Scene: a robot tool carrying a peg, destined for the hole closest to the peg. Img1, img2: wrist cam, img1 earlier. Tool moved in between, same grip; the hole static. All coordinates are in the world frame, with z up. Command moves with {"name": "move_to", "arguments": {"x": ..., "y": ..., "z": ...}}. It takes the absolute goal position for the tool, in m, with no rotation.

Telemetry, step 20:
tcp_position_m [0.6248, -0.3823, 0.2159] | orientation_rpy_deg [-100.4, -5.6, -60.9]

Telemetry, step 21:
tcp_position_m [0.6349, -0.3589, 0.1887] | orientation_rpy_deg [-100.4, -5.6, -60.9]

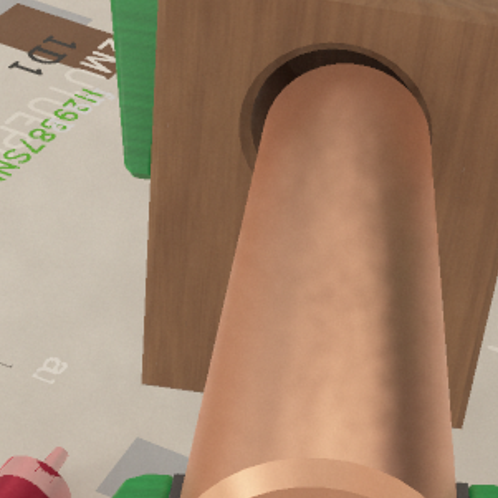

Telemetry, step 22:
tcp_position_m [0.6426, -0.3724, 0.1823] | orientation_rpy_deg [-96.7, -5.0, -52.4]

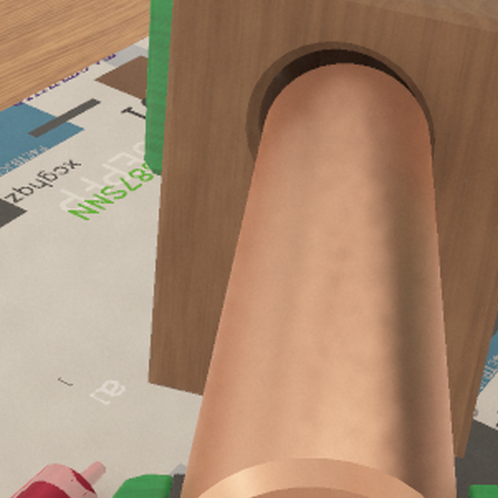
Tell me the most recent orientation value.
[-96.7, -5.0, -52.4]
